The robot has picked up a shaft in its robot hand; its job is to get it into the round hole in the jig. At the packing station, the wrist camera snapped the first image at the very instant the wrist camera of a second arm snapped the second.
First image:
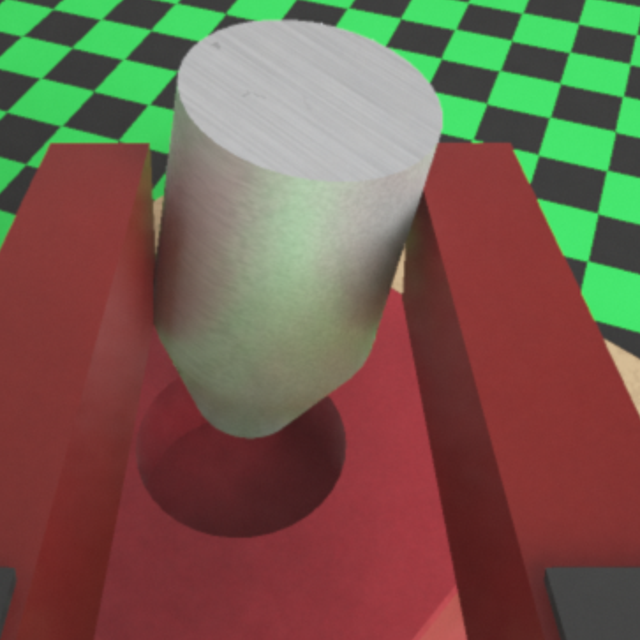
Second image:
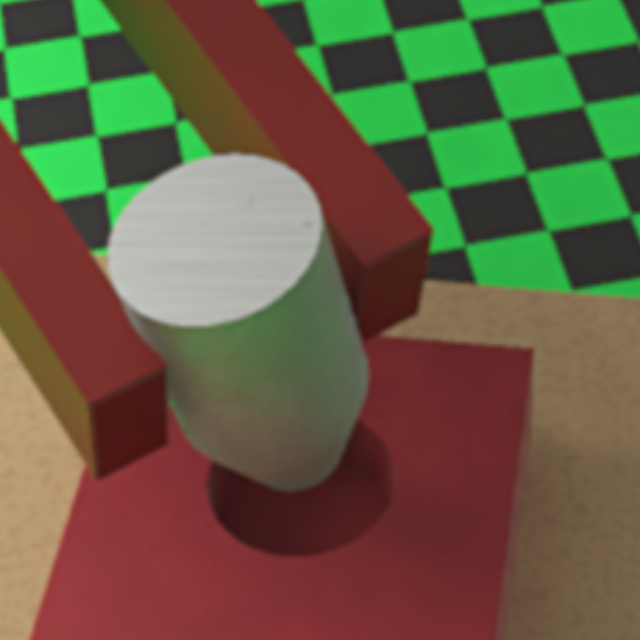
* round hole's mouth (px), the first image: [241, 440]
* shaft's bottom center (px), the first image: [245, 393]
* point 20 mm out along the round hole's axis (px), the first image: [238, 353]
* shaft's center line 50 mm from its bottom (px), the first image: [303, 129]
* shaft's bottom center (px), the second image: [296, 451]
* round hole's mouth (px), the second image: [300, 479]
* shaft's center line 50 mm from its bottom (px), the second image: [223, 261]
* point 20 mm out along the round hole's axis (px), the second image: [291, 403]
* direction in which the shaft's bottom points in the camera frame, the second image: [0.19, 0.57, 0.80]
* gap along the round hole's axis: 9.6 mm
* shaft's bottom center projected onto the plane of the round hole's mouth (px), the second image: [300, 486]
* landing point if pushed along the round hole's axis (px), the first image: [247, 433]

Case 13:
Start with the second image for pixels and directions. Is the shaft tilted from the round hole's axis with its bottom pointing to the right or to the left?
right

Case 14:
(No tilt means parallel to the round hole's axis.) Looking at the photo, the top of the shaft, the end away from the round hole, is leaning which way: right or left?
left

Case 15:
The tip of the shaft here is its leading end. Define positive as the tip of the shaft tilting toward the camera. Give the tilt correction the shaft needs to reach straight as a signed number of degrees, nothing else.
4

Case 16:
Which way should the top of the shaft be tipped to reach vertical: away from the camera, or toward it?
away

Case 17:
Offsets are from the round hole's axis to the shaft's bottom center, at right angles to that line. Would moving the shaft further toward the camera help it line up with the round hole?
No

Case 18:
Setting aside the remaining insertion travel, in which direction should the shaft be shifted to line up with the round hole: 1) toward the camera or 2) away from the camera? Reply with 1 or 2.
2

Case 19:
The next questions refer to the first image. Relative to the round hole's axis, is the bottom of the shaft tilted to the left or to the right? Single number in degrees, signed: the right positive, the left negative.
-9

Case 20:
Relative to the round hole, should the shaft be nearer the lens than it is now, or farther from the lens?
Nearer
